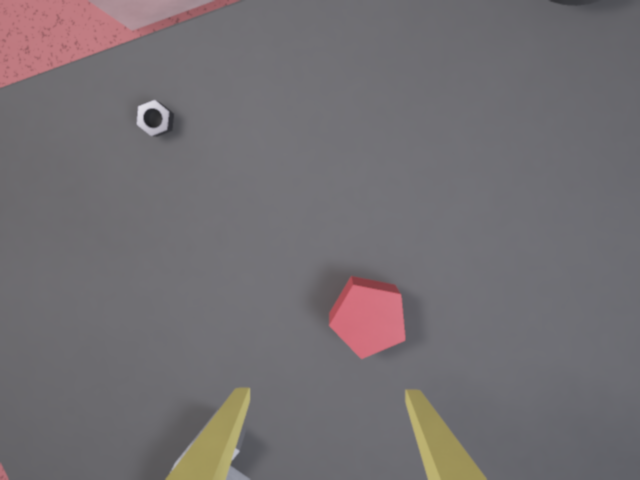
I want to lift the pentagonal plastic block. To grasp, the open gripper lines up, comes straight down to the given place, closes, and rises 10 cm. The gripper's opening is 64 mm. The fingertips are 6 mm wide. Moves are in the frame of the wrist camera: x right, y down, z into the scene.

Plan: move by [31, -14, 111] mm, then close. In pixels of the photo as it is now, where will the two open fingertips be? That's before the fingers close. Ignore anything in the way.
[323, 313] and [419, 314]

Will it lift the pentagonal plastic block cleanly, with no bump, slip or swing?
Yes
